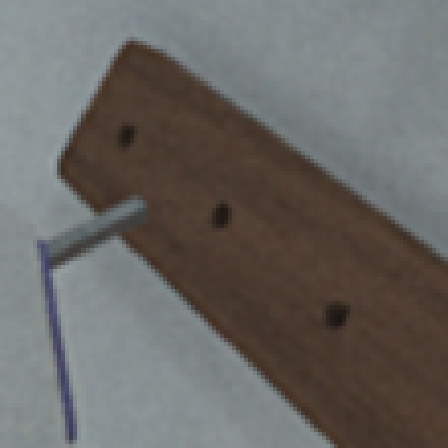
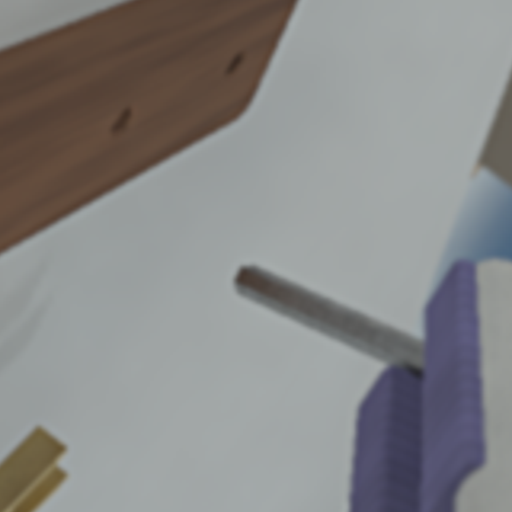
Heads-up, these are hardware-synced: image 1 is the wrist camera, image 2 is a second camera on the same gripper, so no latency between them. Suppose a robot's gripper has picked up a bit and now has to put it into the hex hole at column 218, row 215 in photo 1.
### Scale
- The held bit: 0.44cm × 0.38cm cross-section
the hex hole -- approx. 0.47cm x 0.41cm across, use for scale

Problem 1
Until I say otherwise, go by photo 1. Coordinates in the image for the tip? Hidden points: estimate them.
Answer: [137, 210]
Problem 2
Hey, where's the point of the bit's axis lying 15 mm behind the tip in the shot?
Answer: [66, 247]
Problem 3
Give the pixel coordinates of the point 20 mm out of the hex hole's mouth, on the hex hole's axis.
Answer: [134, 189]
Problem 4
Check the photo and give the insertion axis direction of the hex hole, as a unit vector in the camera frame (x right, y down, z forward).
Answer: [0.78, 0.17, 0.60]
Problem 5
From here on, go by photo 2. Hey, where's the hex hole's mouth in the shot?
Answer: [123, 121]
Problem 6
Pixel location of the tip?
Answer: [243, 278]
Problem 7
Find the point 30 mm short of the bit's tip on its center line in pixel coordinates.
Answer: [417, 358]
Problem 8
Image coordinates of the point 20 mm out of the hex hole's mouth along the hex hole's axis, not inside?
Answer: [239, 208]
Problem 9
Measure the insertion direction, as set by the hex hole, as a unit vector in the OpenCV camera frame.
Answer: [-0.80, -0.60, 0.05]
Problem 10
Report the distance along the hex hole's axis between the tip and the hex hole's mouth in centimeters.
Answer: 2.8 cm
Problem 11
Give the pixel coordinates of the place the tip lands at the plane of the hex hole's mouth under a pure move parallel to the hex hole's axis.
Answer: [73, 150]
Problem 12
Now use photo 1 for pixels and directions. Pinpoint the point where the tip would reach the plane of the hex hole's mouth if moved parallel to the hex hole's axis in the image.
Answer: [260, 246]
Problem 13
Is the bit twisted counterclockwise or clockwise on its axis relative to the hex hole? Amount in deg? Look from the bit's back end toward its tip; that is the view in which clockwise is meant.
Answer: Hard to tell from this view: somewhere between 28 deg clockwise and 8 deg counterclockwise. I'd look again from closer, or from another side.
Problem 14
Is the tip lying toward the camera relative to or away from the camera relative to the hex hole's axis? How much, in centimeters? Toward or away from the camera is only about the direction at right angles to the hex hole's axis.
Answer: Toward, 1.0 cm
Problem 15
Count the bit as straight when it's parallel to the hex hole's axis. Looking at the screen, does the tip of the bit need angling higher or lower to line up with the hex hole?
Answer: Lower
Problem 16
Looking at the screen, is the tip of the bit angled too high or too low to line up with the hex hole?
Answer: Too high
